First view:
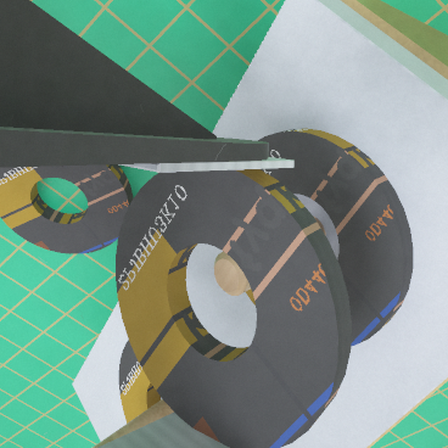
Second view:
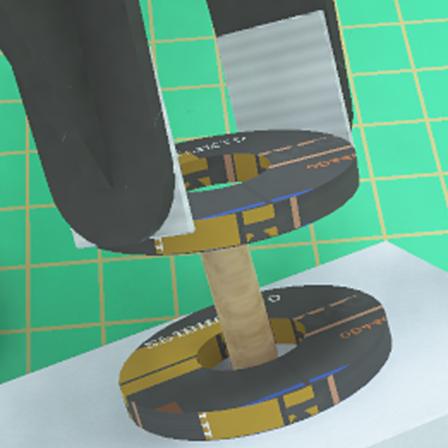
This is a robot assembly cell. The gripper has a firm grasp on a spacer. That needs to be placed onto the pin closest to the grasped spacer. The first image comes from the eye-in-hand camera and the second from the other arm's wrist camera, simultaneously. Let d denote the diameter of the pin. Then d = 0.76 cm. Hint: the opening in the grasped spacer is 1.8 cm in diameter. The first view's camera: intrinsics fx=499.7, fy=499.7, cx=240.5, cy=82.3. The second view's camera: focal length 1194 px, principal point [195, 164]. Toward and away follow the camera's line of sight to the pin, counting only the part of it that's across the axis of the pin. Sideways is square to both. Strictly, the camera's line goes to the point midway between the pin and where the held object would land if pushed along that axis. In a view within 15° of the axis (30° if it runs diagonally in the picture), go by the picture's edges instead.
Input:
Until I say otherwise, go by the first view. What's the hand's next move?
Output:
Swing the spacer's back end 5 degrees away from the viewer, pivoting on its leading end. Then guide it straight on.
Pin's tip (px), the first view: [226, 275]
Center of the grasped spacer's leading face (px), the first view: [227, 290]
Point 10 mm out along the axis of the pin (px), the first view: [182, 297]
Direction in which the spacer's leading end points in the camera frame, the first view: [0.58, -0.02, 0.81]
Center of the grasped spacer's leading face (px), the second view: [216, 201]
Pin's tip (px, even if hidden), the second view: [213, 212]
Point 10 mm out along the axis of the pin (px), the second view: [196, 152]
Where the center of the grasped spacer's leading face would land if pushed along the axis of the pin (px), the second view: [220, 215]
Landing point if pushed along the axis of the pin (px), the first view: [236, 285]

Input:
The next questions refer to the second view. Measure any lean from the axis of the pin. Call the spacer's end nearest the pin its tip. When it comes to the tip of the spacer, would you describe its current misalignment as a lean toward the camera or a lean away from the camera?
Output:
Away

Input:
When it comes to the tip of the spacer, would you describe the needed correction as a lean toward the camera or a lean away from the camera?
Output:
Toward
